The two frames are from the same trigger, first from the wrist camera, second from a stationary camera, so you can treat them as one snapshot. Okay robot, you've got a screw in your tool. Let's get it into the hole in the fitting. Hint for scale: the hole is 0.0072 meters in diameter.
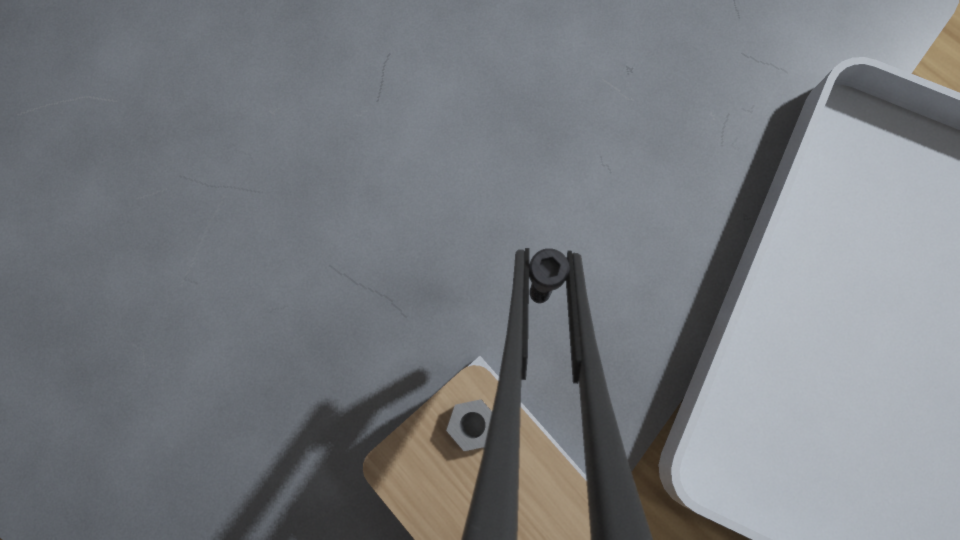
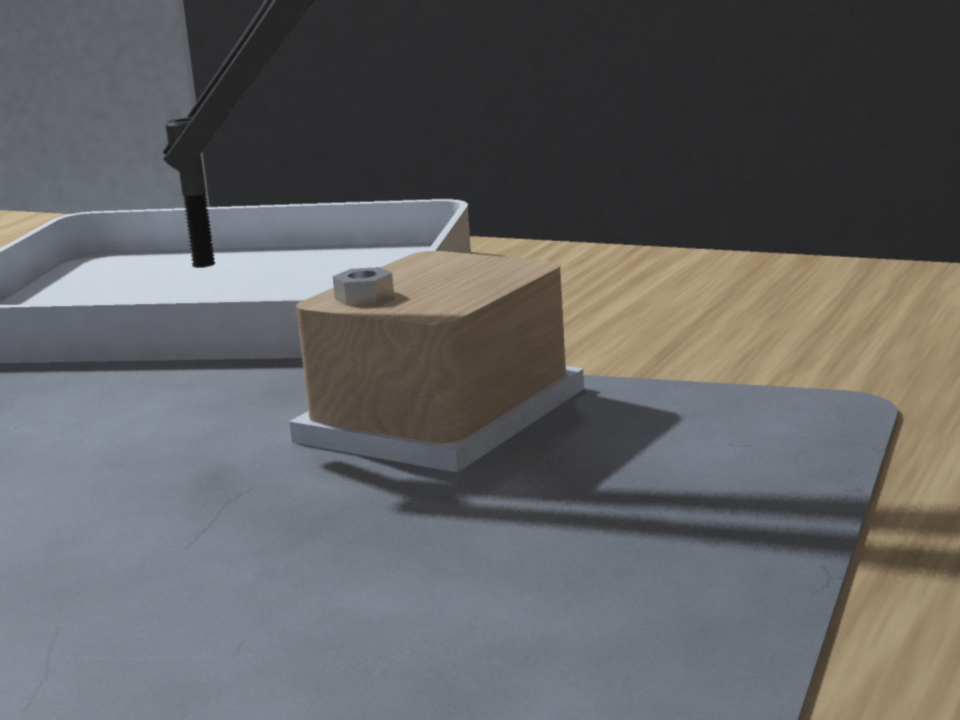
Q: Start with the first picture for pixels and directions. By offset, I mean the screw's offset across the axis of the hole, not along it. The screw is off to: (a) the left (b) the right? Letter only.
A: b
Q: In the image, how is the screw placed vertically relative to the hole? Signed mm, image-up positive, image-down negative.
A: +36 mm
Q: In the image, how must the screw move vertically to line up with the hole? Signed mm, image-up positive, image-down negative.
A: -36 mm
